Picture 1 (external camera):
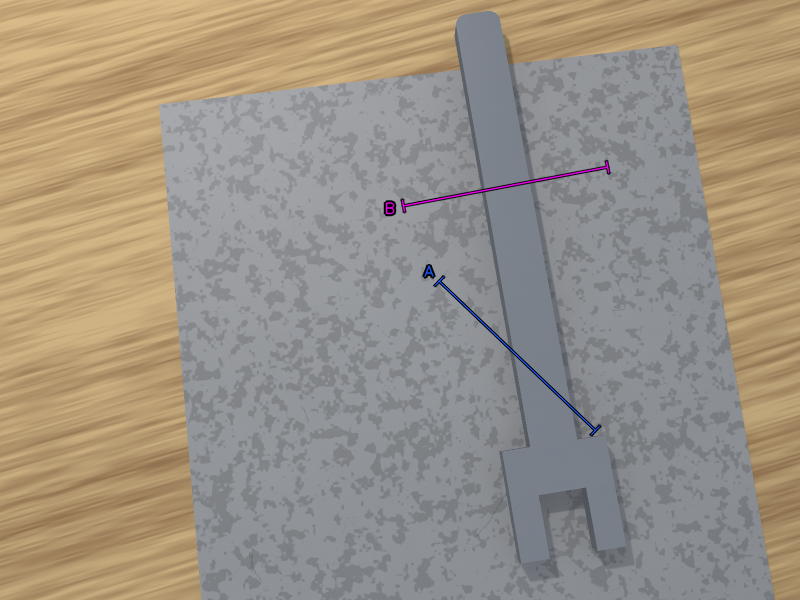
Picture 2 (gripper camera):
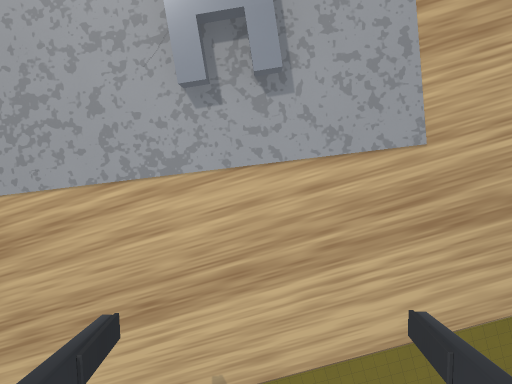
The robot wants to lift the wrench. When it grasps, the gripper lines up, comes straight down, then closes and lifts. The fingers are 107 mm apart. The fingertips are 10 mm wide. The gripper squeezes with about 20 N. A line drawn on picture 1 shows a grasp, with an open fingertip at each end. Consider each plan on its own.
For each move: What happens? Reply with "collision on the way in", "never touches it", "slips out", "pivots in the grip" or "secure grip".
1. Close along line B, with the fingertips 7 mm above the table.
pivots in the grip
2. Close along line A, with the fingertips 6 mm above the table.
collision on the way in
